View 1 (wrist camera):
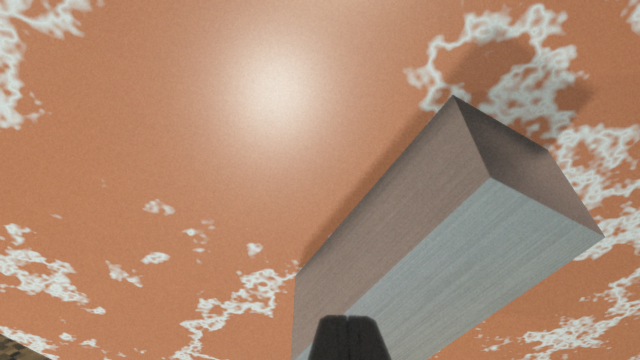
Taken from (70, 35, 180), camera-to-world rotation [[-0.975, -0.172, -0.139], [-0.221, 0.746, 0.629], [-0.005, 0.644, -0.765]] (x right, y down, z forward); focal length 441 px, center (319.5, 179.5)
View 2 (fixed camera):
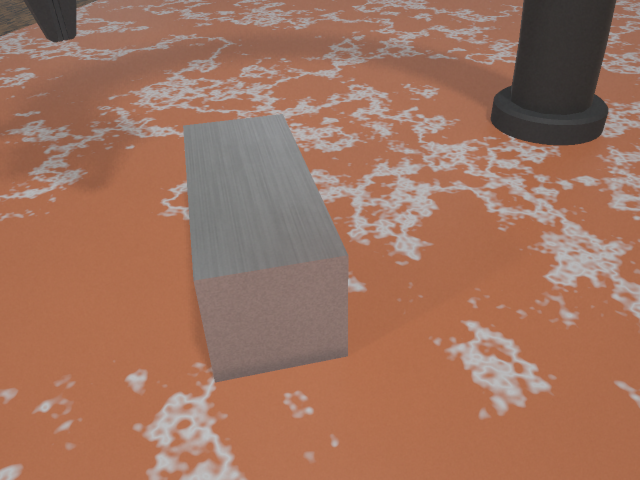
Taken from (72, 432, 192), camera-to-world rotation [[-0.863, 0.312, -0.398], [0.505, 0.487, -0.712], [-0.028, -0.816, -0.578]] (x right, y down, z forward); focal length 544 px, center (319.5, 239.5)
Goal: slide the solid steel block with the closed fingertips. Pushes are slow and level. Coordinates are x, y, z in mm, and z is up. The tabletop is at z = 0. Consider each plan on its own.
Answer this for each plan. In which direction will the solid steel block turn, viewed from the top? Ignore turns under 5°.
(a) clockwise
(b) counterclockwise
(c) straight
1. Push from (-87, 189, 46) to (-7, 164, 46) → b
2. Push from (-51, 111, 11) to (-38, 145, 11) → c
